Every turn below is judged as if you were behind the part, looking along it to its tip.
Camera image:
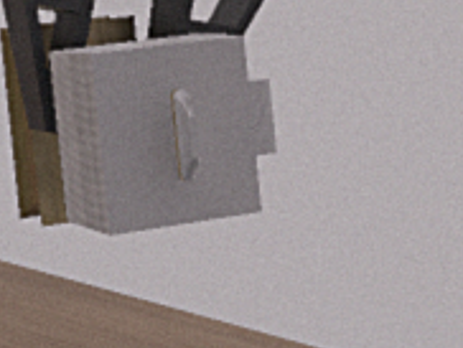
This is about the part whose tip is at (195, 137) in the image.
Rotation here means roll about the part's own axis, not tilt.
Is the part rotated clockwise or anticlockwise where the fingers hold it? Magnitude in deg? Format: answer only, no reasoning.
16 deg clockwise
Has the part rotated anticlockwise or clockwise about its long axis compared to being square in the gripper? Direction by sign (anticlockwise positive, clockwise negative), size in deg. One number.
-16
